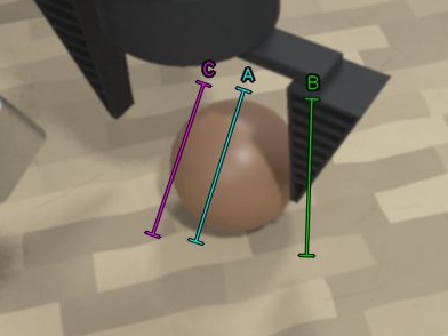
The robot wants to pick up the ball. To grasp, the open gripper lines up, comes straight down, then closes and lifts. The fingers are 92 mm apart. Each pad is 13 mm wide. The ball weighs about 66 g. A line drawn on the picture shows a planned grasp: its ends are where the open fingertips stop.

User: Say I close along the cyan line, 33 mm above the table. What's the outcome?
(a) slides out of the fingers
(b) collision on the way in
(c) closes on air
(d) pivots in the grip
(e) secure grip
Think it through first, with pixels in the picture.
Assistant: Open fingertips: (195, 241) and (243, 90)
Way in: clear.
The fingers overlap it by 27 mm from their tips.
Width at the pads: 58 mm
Once gripped, the pads press on it about 10° from head-on.
Weight: about 66 g
Center of mass: (236, 164), 6 mm horizontally from the middle of where it's gripped
The pads can hold that.
Answer: e
